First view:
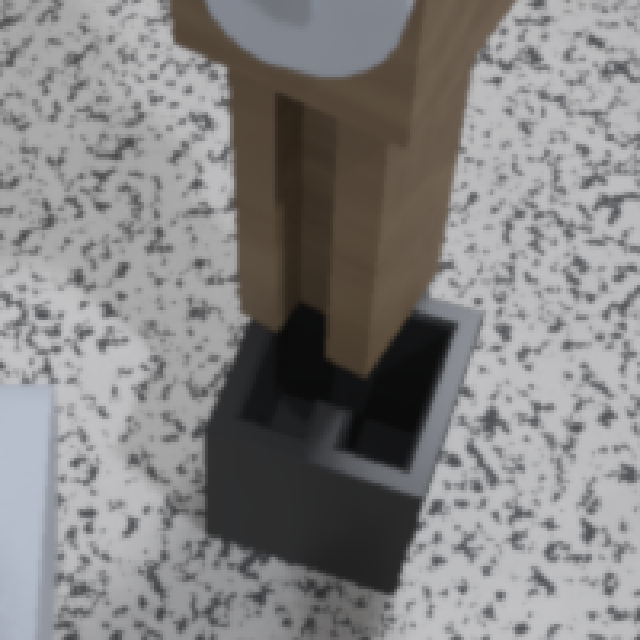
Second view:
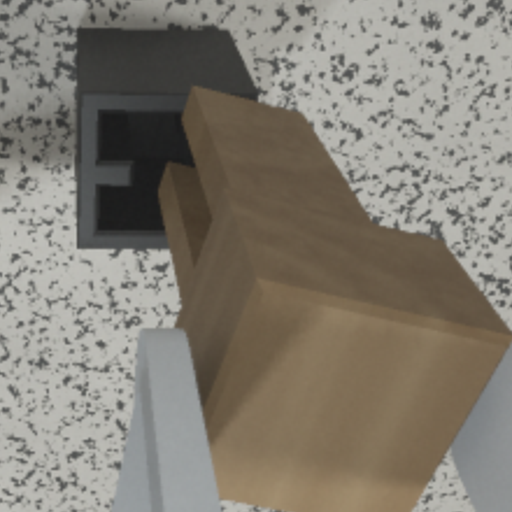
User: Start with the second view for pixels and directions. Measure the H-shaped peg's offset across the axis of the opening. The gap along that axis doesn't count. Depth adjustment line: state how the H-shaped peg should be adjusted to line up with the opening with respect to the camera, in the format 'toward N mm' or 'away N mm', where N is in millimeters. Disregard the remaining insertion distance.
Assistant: away 1 mm

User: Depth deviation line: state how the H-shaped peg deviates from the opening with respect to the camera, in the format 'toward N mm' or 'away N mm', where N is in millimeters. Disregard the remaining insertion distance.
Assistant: toward 1 mm

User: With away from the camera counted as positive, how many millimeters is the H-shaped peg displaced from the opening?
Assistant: -1 mm

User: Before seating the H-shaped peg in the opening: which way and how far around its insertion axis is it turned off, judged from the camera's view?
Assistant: clockwise 13°

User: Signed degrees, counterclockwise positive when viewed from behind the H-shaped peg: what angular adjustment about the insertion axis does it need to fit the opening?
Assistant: +13

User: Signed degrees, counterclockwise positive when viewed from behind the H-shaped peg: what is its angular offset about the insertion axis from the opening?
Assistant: -13

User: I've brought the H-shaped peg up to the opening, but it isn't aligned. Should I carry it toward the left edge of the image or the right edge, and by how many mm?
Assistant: The left edge, 13 mm

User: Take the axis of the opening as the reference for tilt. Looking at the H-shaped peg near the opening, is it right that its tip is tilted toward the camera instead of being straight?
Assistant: No

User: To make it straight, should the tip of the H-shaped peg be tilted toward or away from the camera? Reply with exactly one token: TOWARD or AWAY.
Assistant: TOWARD

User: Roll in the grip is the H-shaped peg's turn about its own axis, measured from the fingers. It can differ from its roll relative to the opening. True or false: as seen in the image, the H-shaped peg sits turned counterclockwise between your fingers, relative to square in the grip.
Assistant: False

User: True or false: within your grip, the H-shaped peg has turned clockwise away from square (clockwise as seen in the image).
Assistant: True
